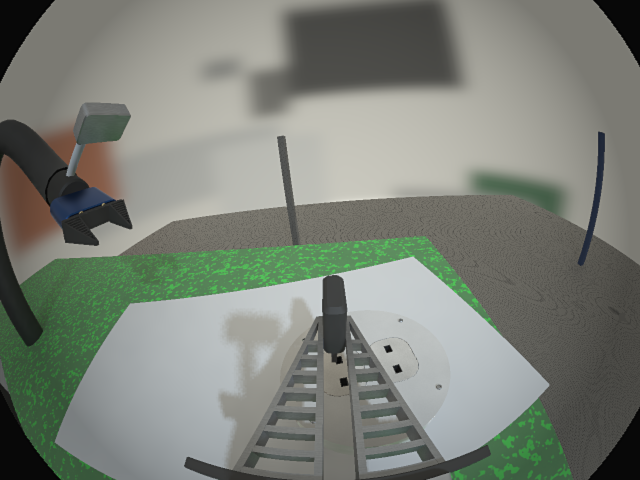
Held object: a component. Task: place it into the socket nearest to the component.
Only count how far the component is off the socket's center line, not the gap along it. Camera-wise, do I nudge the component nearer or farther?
nearer

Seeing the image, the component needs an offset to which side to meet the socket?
The right

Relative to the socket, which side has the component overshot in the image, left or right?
Left

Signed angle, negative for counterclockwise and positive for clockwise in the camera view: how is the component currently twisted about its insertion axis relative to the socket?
8°

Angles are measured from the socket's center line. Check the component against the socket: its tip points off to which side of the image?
Left

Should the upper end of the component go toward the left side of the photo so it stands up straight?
Yes
